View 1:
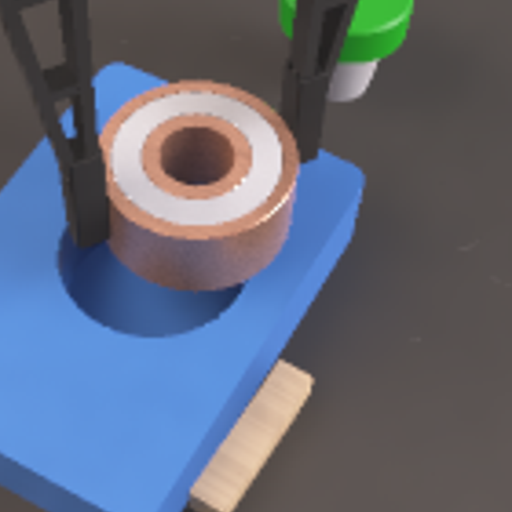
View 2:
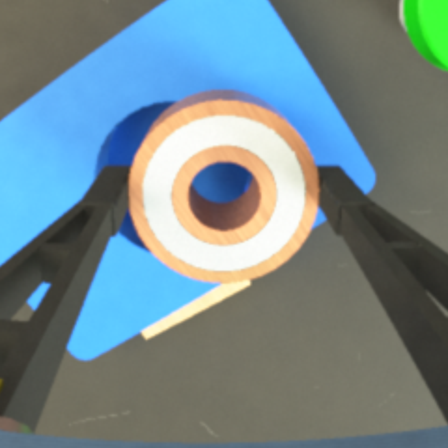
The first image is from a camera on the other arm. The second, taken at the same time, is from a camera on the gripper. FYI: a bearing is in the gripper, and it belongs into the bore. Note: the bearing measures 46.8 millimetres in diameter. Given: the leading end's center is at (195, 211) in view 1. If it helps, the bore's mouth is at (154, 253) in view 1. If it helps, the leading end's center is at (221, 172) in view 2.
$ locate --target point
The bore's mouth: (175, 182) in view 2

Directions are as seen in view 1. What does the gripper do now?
Move the bearing 10 mm left and 10 mm toward the camera. Then slide it straight in.
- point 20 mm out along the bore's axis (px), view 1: (152, 207)
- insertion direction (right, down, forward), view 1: [0.00, 0.37, 0.93]
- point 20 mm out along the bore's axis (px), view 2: (171, 203)
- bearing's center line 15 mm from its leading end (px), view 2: (223, 187)
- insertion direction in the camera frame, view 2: [0.00, -0.22, 0.98]
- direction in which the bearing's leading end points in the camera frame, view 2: [0.00, -0.22, 0.98]
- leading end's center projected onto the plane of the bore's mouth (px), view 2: (221, 168)
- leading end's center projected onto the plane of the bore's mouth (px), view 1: (195, 222)
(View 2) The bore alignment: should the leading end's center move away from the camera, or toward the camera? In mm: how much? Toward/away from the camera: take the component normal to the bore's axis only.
away, 5 mm
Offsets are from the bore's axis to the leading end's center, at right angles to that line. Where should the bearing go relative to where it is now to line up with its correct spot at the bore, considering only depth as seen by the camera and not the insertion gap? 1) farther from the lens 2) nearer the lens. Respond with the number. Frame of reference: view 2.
1
